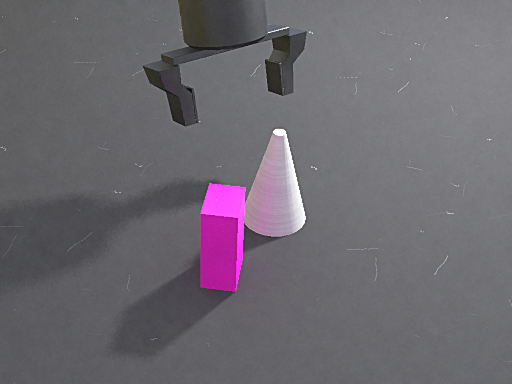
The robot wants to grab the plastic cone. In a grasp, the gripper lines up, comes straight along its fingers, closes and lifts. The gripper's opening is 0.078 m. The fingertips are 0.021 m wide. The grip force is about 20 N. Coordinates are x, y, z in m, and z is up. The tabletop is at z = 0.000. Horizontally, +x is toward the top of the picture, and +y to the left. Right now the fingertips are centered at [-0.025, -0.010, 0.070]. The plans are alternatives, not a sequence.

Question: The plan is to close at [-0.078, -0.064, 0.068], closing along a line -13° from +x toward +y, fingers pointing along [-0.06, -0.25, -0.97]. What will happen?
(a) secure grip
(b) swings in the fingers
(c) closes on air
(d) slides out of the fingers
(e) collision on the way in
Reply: c

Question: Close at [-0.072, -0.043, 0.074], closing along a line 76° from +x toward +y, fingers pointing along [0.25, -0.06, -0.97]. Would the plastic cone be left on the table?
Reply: No

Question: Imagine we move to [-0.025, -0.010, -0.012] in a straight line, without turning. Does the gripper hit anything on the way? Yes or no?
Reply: Yes

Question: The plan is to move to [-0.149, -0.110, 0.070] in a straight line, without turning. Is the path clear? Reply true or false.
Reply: true

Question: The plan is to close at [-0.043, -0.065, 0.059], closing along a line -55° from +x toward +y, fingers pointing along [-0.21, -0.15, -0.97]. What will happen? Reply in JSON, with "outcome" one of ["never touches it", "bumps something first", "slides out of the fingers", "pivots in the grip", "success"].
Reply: {"outcome": "bumps something first"}

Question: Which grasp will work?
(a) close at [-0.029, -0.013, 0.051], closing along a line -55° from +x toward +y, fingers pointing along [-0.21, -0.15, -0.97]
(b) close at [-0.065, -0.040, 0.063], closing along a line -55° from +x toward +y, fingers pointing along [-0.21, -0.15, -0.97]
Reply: (b)

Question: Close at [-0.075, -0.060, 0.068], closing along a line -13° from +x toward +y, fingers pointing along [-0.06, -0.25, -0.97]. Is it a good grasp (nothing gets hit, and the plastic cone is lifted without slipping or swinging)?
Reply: No

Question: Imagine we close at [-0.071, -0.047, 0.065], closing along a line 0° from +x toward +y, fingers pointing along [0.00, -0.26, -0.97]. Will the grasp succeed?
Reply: Yes

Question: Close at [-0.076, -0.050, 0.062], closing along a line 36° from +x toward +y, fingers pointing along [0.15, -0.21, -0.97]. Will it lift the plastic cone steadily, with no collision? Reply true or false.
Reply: true

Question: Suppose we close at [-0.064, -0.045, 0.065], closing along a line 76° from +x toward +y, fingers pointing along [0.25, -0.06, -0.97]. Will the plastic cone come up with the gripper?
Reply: Yes

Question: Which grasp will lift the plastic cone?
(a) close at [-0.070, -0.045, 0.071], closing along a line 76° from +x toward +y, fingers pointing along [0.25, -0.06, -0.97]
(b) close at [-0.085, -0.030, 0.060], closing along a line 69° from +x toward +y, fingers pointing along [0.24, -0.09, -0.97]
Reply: (a)

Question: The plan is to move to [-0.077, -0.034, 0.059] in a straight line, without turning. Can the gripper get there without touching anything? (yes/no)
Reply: yes
